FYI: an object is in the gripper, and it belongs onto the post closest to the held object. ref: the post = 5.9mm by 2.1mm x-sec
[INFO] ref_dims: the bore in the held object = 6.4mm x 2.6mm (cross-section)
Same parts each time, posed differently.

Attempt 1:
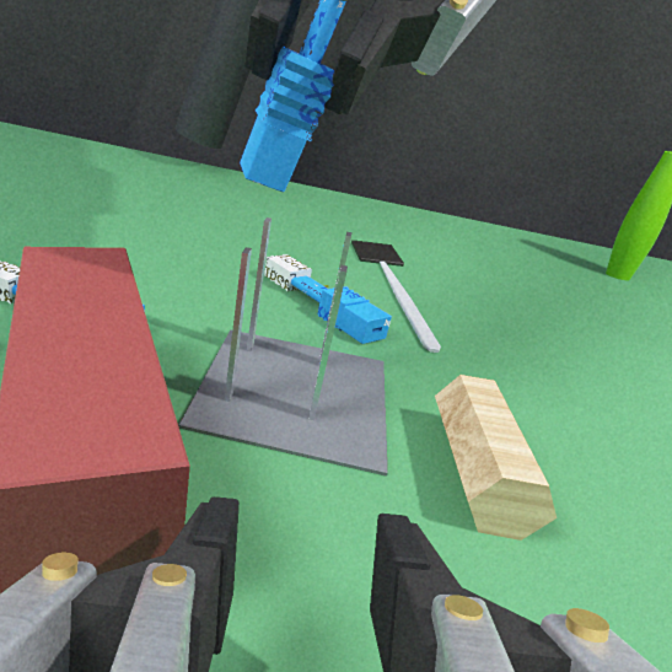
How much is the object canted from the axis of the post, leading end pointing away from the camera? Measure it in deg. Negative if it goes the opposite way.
2
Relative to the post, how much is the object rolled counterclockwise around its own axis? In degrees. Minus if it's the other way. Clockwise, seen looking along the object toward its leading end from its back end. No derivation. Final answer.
20
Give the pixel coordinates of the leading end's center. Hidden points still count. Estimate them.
(261, 177)
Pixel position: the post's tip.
(246, 250)

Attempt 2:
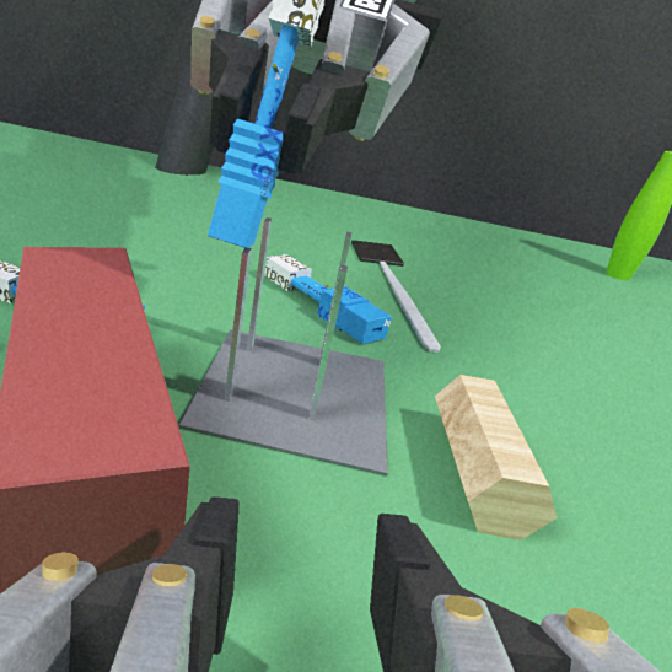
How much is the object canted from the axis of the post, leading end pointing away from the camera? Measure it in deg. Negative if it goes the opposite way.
-13
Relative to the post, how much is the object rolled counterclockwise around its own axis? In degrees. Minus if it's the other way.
0
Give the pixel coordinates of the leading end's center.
(231, 241)
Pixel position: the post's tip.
(246, 250)

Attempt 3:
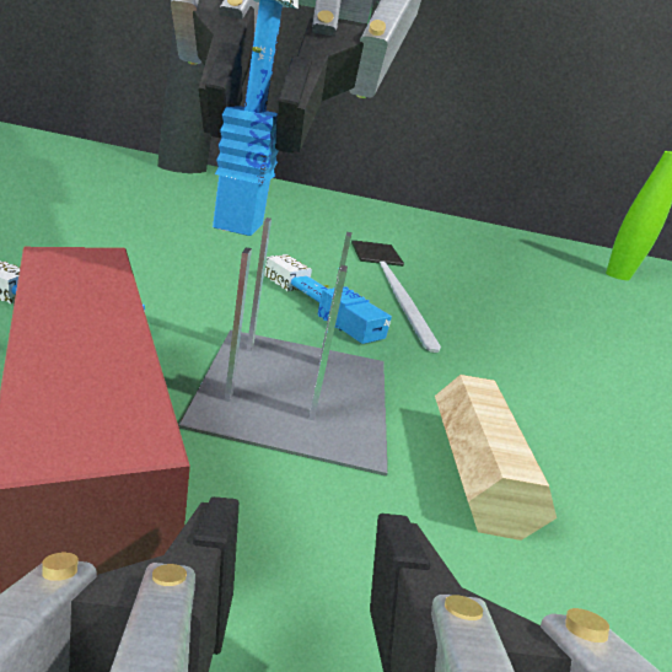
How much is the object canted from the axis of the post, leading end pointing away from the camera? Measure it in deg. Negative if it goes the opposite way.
-1
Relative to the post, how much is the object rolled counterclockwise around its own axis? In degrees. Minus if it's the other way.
-3
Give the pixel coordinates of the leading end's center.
(238, 226)
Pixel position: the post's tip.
(246, 250)

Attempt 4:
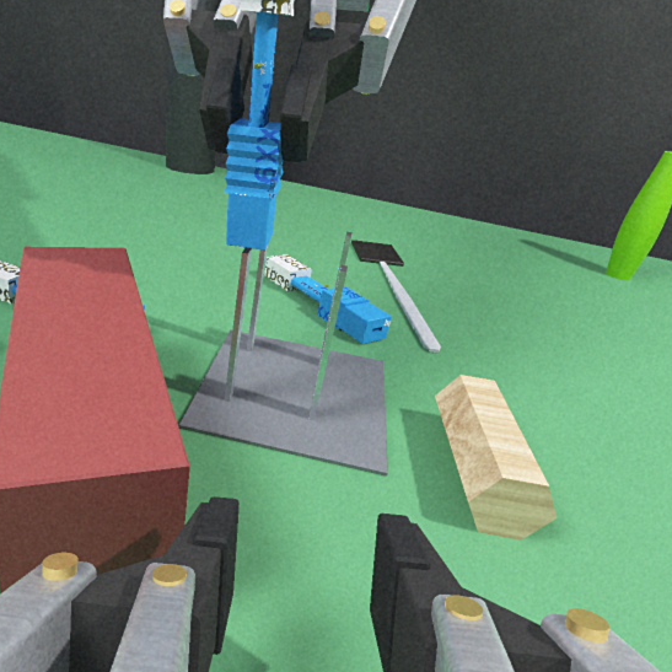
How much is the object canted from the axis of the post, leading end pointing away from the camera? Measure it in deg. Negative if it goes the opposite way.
2
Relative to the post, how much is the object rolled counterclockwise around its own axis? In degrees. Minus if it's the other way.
1
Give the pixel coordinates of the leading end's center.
(250, 239)
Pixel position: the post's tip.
(246, 250)

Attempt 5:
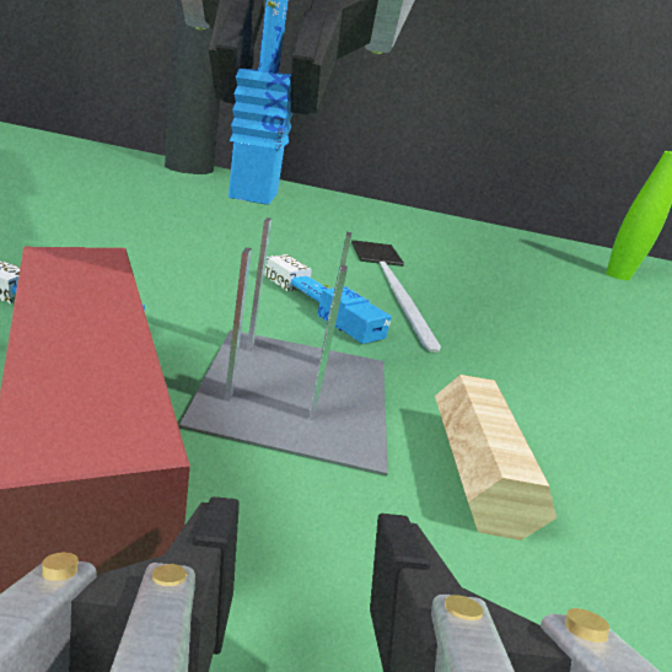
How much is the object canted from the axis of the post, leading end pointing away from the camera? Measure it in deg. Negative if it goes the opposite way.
0
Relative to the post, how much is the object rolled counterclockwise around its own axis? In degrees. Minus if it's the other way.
0
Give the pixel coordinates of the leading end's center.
(253, 195)
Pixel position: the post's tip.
(246, 250)

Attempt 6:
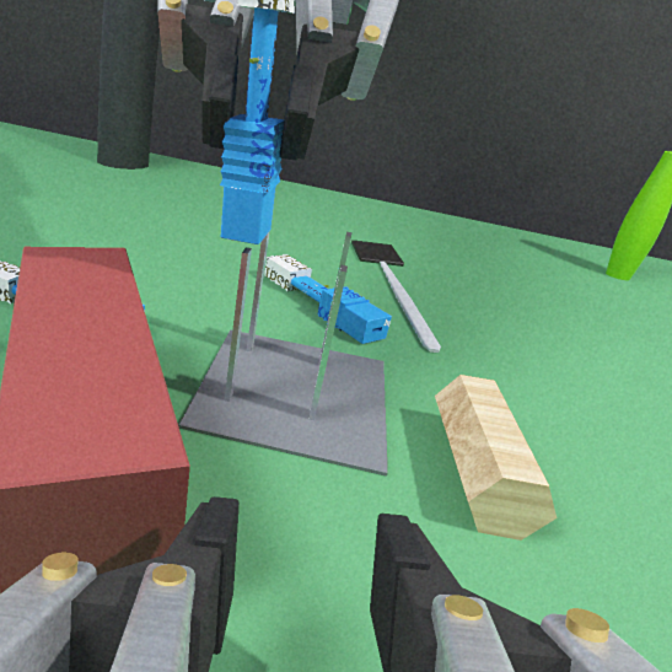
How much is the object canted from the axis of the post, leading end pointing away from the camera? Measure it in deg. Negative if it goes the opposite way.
2
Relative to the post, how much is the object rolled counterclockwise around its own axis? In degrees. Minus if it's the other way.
-4
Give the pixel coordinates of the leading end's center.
(246, 233)
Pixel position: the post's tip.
(246, 250)

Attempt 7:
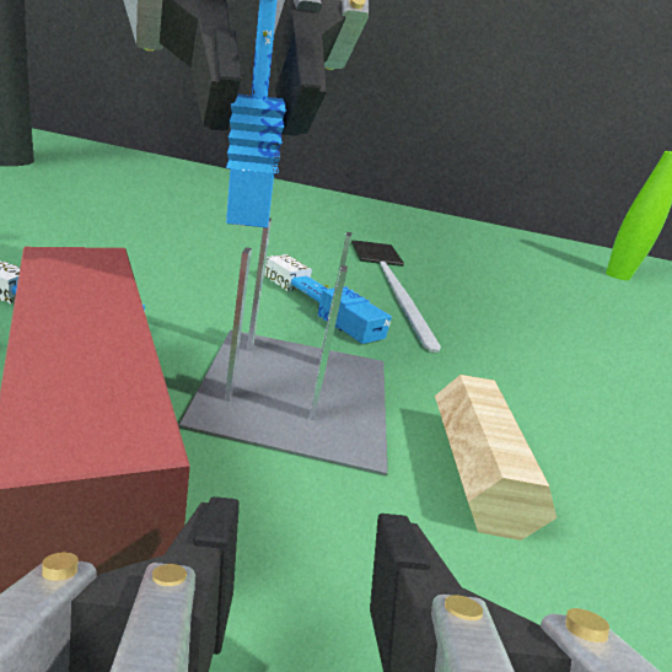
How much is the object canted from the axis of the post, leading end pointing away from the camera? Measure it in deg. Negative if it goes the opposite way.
0
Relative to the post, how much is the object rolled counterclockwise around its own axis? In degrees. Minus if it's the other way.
10
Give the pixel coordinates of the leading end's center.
(247, 218)
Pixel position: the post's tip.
(246, 250)

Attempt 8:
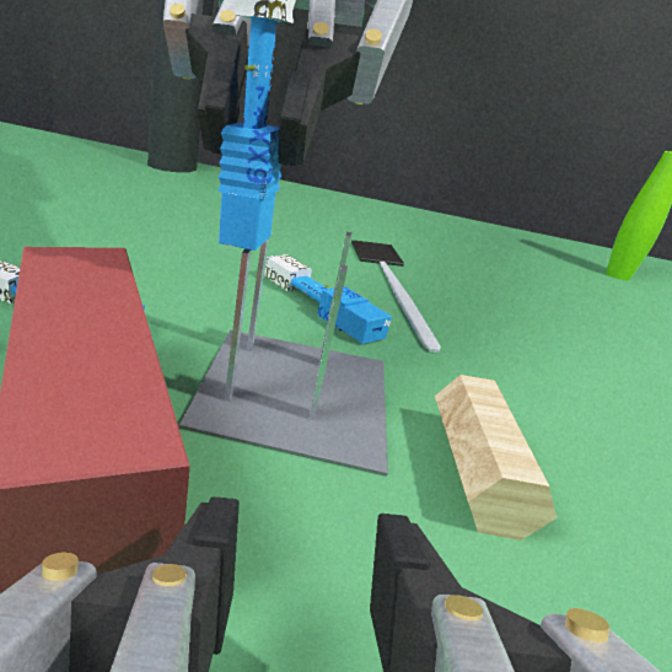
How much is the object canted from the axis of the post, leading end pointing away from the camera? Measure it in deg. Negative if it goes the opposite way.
0
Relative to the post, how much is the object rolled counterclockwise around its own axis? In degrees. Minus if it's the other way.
-7
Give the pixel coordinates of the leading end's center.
(245, 240)
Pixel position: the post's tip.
(246, 250)
